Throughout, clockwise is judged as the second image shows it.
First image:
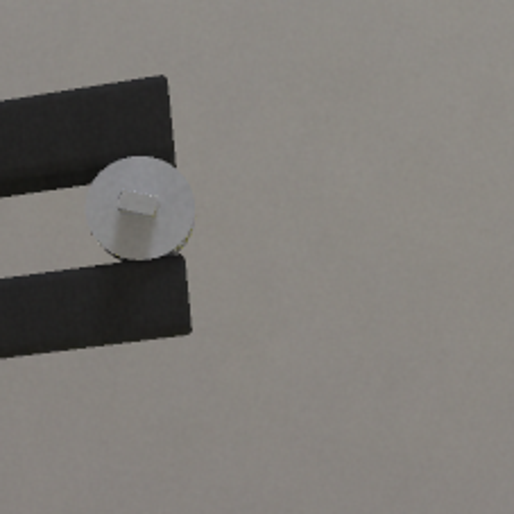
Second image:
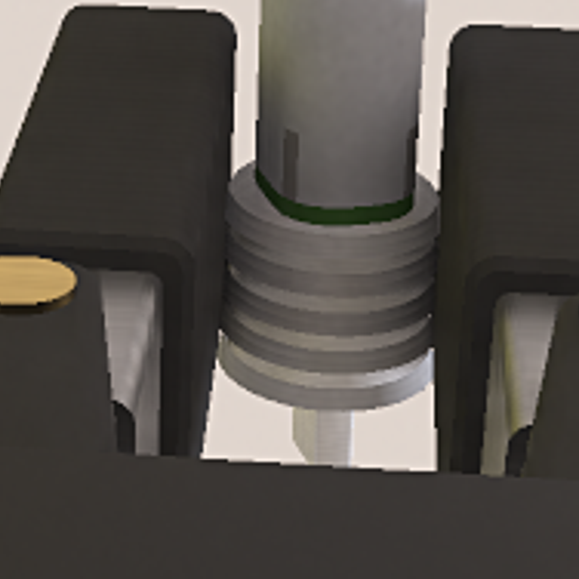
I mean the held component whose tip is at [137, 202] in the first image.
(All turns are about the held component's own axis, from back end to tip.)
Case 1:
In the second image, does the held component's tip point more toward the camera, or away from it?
away
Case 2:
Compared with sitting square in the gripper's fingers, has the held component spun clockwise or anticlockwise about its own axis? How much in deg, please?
anticlockwise, 19.4°
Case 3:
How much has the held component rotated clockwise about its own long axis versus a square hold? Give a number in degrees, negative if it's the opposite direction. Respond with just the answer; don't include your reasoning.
-19.4
